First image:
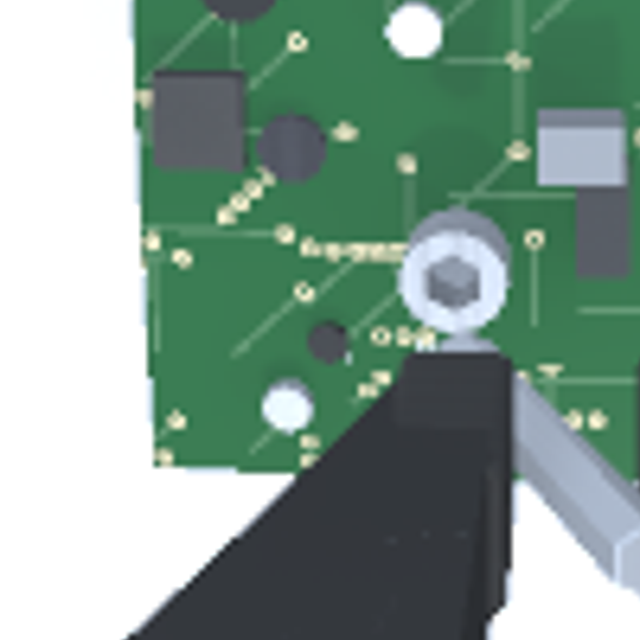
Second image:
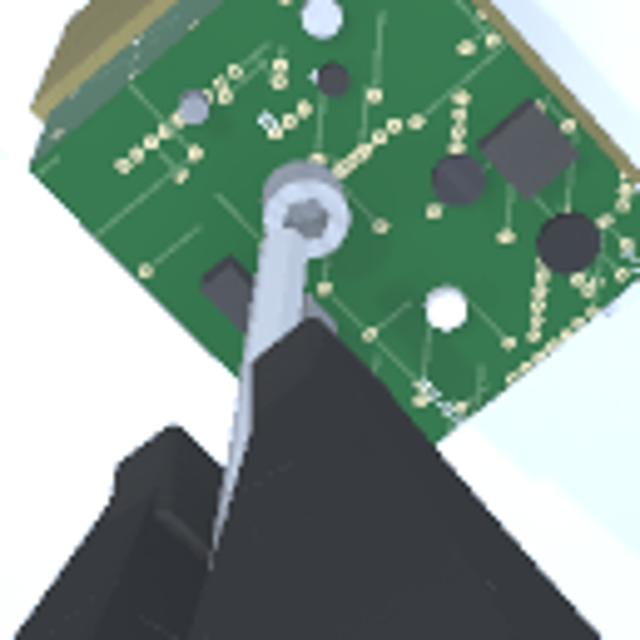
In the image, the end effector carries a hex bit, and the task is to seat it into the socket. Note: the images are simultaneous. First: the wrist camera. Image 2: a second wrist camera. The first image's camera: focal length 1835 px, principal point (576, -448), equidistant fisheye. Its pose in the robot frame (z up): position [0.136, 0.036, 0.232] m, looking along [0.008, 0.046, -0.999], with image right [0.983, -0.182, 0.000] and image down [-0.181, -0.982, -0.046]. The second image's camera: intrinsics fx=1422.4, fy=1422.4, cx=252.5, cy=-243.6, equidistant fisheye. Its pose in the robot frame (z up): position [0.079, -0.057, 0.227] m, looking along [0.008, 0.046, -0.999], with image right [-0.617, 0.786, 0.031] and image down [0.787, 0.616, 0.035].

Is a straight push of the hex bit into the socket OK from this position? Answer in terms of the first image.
Not yet. Swing the hex bit's tail end 15 deg to the left and 10 deg further from the camera, pivoting on its tip. Shift the hex bit 1.8 mm to the left and 2.5 mm nearer to the camera. Then slide it straight in.

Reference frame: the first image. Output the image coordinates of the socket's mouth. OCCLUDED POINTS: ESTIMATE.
(453, 283)

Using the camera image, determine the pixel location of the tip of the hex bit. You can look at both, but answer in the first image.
(462, 356)

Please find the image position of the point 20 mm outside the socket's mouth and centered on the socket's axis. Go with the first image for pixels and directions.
(435, 373)

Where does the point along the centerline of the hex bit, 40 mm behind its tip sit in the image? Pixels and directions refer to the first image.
(612, 521)

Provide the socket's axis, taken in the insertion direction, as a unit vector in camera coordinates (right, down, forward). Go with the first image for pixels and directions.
[0.00, 0.05, 1.00]

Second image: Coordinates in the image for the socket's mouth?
(306, 220)

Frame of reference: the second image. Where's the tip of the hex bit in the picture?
(284, 243)

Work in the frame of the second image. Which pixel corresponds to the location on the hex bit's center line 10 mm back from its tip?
(276, 306)

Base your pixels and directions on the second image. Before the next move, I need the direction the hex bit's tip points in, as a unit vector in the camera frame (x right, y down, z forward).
[0.10, -0.31, 0.95]

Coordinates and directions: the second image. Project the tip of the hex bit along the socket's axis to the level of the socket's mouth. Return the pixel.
(279, 209)

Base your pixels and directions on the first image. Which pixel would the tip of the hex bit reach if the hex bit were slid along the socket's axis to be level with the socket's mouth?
(469, 313)

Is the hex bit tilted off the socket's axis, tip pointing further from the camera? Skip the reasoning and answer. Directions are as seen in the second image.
no

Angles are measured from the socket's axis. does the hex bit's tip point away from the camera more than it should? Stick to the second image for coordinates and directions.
no

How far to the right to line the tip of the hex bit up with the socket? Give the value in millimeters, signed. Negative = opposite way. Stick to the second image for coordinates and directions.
2.6

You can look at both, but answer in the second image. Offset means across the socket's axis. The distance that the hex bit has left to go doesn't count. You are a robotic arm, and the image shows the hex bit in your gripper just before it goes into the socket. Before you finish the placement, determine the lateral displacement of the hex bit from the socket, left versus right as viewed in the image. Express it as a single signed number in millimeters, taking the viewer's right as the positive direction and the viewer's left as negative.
-2.6 mm

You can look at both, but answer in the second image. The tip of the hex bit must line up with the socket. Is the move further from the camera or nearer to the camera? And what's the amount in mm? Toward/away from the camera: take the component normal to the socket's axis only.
further, 1.7 mm

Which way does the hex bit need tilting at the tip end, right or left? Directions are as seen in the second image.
Left

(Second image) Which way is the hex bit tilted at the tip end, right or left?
Right
